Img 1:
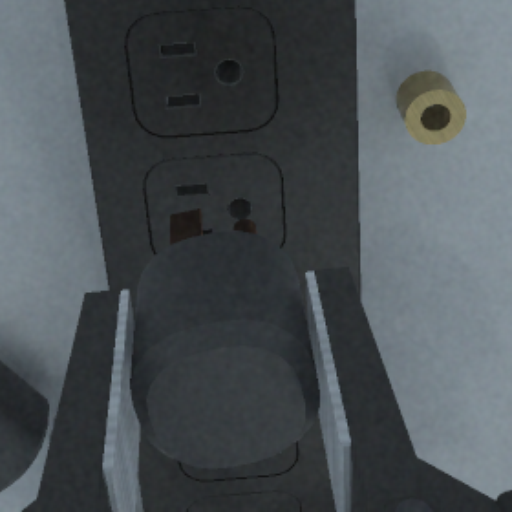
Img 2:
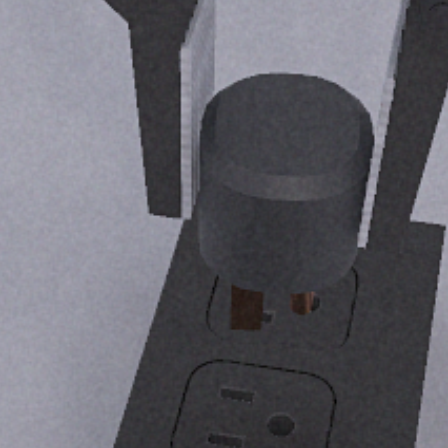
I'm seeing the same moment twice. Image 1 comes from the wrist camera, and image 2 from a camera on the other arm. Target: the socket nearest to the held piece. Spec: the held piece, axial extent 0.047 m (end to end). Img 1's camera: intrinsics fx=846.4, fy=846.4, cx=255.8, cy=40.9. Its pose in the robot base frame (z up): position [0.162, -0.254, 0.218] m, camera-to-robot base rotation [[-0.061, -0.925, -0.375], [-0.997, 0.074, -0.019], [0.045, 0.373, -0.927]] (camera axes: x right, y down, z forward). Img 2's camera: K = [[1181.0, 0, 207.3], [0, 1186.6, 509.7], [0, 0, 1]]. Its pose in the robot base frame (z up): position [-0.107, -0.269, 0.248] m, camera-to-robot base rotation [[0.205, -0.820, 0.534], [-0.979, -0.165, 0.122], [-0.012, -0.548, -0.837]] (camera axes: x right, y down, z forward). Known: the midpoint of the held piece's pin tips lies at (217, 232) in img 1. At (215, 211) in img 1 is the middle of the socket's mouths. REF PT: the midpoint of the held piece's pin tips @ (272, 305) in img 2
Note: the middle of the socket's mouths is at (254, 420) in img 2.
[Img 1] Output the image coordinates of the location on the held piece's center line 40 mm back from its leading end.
(225, 377)

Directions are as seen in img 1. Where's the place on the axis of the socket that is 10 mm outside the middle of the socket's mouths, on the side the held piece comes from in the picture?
(215, 236)

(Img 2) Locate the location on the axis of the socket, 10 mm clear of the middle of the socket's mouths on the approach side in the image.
(255, 391)

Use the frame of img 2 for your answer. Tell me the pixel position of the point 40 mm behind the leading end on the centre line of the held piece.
(285, 153)

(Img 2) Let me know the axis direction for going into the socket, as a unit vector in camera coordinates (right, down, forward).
[0.01, 0.55, 0.84]

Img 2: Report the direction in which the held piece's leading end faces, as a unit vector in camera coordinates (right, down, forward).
[-0.01, 0.52, 0.86]

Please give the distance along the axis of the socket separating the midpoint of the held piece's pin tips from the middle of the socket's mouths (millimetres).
24.5 mm

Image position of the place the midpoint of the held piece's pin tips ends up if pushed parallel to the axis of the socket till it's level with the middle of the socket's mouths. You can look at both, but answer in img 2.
(268, 382)

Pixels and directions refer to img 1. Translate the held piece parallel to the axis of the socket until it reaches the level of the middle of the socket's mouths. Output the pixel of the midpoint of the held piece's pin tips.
(216, 172)

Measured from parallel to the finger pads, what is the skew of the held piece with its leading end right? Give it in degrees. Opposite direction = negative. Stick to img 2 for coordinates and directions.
0

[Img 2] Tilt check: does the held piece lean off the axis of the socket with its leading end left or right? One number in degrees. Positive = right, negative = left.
-1

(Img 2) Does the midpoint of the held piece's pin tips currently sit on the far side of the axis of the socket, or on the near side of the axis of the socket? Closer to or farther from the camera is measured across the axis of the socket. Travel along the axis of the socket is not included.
Far side

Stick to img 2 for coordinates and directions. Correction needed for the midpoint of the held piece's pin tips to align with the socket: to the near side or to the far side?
Near side

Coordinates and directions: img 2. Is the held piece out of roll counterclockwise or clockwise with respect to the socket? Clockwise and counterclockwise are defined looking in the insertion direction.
Counterclockwise

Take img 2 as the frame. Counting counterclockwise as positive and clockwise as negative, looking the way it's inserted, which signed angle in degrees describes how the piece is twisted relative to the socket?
8°

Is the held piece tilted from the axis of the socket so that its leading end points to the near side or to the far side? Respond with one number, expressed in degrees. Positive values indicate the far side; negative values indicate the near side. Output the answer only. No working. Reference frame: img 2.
2

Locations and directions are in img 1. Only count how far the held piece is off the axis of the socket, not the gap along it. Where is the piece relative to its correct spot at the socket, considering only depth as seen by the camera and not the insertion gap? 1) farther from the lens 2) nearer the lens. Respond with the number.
2

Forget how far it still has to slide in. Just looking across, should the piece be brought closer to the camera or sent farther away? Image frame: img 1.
farther away
